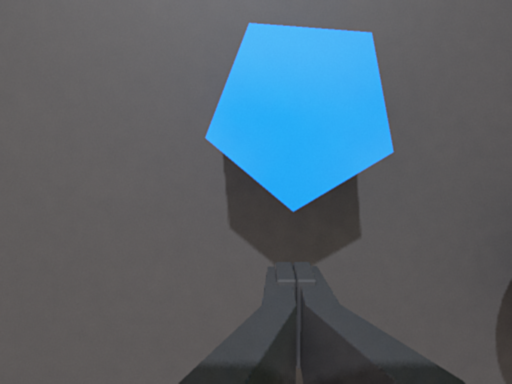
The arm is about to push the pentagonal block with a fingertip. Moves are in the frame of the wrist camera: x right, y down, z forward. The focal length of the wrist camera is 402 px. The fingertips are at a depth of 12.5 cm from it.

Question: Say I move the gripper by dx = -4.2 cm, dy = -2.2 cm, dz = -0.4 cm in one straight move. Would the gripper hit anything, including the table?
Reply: No.

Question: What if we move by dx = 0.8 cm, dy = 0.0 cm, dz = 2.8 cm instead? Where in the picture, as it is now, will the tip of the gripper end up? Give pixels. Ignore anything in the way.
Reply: (307, 282)

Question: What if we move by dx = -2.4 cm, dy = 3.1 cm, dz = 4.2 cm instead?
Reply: (224, 349)
